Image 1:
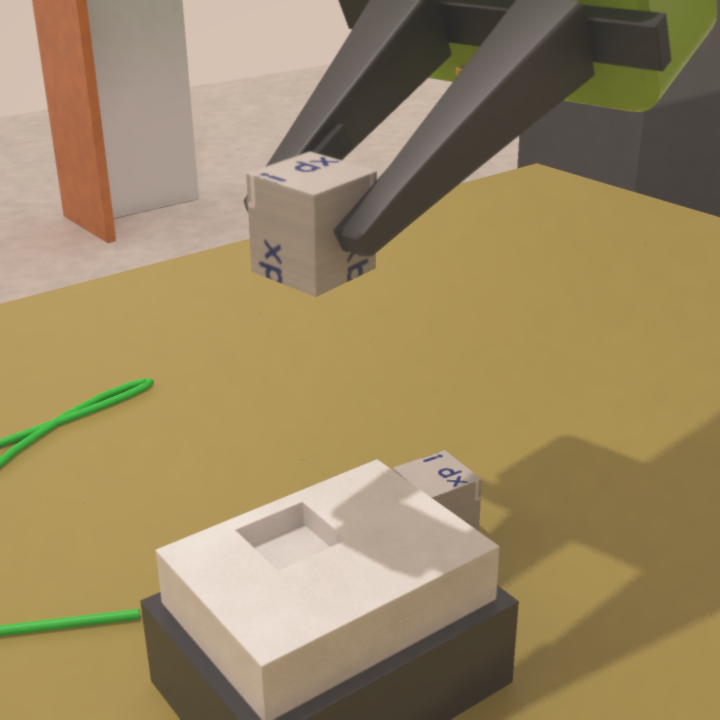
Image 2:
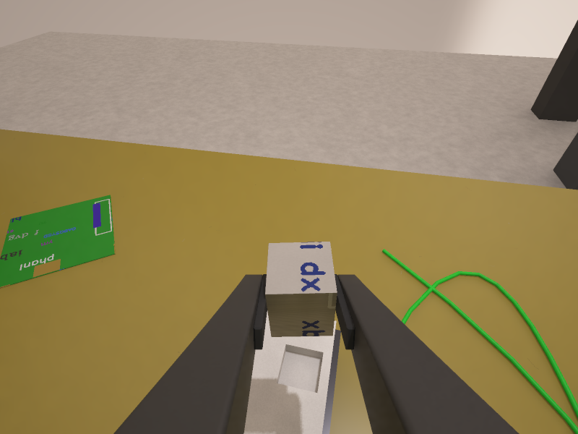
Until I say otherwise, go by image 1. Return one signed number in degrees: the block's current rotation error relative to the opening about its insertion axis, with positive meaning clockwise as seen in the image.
-13
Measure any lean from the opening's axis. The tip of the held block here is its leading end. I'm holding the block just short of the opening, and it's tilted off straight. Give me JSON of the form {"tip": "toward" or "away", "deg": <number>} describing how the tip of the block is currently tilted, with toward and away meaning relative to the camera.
{"tip": "away", "deg": 2}
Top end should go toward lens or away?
away
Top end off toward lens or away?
toward
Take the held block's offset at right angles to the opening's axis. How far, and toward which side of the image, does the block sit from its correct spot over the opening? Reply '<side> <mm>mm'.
right 9mm
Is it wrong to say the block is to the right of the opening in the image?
No
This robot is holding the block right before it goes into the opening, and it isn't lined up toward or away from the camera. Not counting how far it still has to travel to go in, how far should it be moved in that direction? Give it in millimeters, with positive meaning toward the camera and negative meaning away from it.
+6 mm
